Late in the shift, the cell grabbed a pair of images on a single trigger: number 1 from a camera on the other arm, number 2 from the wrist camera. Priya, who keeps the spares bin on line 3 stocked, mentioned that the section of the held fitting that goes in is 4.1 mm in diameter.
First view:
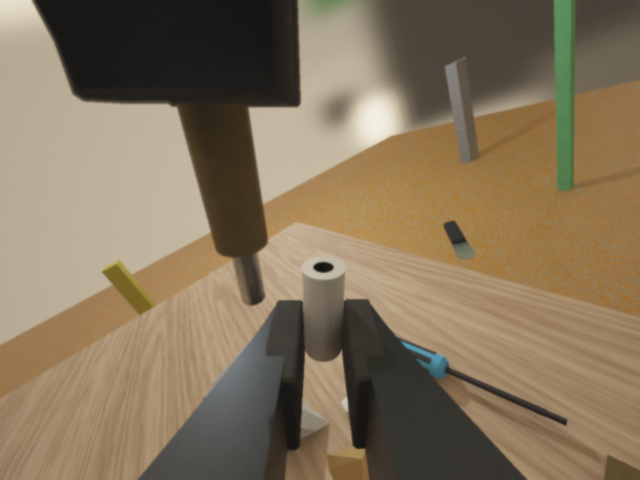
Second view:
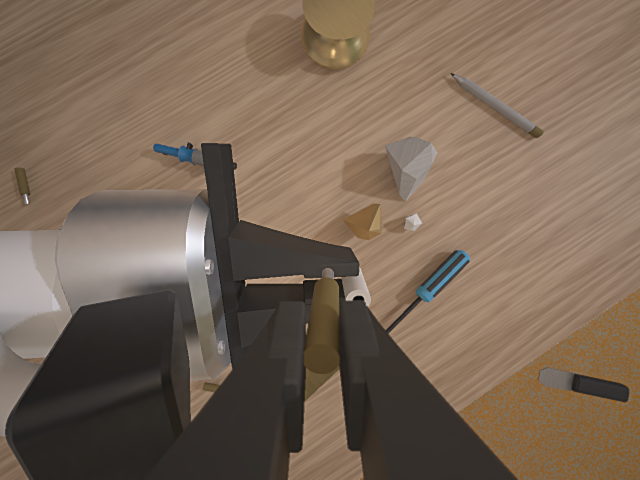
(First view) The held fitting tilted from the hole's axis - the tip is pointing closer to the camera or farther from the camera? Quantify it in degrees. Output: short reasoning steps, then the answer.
If it were straight, the held fitting would be seen about 53° from end-on
It's seen about 49° from end-on
Its tail end leans 53 - 49 = 4° closer to the camera, so its tip points farther from the camera
So: Farther, 4 deg
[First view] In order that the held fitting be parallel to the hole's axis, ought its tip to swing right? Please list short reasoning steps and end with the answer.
Tip at (253, 297)
20 mm back along its center line: (230, 188)
If it were straight, that would be at (237, 185)
The difference has a component of 5.2 px left
At about 7.36 px/mm, that's 5.2 / 7.36 = 0.7 mm
Its tail end leans asin(0.7 / 20) = 2° that way, so its tip points right
So: No
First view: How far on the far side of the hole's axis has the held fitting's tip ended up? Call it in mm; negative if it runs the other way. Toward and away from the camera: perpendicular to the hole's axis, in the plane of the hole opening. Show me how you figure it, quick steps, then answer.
The first view: tip at (253, 297), hole at (323, 267)
The second view: tip at (327, 272), hole at (358, 300)
Let g be the gap along the axis, d the offset away from the first view's camera, and s the offset to the right in the first view
s ≈ -13.9 mm
In the first view it looks -5.4 mm out along the axis: 0.85 g + 0.52 d + 0.07 s = -5.4
In the second view it looks -8.1 mm across the axis (right is positive): 0.99 d - 0.16 s = -8.1
Solving: g = 1.2 mm, d = -10.4 mm
So: -10.4
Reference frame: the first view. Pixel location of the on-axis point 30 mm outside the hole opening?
(323, 116)
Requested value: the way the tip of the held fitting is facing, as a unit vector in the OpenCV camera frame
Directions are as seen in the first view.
[0.03, 0.87, 0.50]
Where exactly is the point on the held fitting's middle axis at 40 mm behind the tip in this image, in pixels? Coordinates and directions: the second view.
(321, 354)
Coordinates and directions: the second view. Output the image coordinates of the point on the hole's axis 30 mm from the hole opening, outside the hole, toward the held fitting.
(375, 362)
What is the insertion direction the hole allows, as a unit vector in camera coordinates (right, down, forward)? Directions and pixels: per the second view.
[-0.01, -0.34, 0.94]
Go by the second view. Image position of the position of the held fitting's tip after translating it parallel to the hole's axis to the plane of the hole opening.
(327, 271)
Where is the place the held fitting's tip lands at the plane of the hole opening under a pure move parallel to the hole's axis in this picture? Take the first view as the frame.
(254, 303)
